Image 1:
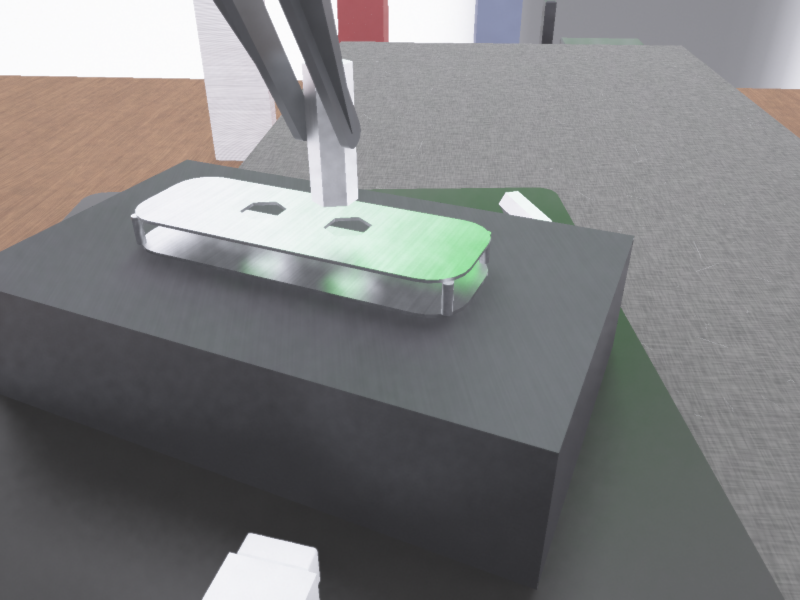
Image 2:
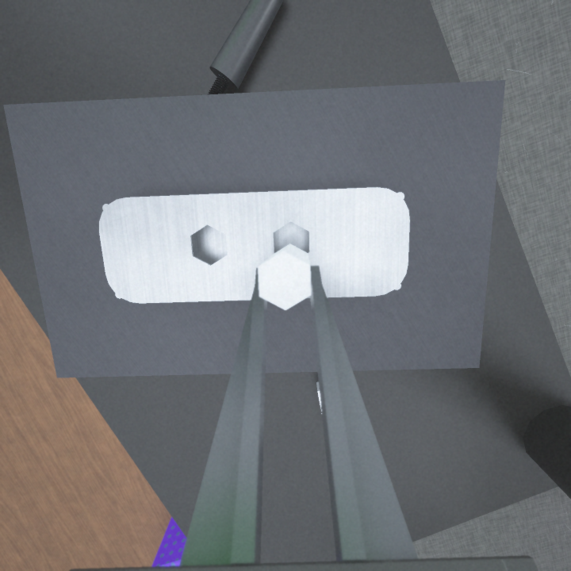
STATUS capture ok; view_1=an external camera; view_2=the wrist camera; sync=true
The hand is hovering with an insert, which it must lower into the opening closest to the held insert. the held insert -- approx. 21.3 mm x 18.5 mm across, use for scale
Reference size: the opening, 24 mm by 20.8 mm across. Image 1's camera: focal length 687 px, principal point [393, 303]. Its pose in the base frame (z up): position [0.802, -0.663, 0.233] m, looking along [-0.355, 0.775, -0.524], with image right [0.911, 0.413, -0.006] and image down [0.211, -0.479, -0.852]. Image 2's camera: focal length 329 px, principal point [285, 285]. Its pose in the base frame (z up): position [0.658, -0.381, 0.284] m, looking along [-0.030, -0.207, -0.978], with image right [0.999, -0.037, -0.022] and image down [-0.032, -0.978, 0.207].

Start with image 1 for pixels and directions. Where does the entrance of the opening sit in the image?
[347, 226]

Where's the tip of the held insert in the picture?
[335, 199]

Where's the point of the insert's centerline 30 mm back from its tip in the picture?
[331, 134]

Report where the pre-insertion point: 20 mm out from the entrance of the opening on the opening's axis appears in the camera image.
[346, 187]

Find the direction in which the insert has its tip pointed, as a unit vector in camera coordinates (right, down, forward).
[0.02, 0.88, 0.48]

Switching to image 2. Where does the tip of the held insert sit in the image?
[290, 263]

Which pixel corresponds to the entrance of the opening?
[291, 242]

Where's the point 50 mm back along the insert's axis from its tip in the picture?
[286, 276]

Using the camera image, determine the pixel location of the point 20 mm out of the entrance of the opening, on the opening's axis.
[291, 245]

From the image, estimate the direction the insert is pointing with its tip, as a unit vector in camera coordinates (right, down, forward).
[0.05, -0.17, 0.98]

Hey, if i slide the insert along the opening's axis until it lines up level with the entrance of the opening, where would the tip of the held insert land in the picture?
[290, 259]

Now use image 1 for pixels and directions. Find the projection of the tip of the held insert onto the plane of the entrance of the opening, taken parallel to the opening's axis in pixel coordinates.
[336, 234]

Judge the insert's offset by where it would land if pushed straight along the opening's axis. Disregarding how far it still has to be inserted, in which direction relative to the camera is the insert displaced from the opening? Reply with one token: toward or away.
toward

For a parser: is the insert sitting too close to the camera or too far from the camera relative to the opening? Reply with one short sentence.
It is too close to the camera.

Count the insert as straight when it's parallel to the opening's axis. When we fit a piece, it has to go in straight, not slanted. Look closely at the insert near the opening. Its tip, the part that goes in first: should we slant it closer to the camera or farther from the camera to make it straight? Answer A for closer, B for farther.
B

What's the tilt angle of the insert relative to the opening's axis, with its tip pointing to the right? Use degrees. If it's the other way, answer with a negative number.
0

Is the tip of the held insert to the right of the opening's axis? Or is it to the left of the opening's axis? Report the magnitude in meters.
Left, 0.005 m

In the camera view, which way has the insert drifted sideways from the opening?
To the left

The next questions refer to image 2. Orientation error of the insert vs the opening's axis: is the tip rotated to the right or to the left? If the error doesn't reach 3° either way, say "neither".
neither

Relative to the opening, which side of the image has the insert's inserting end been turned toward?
Right
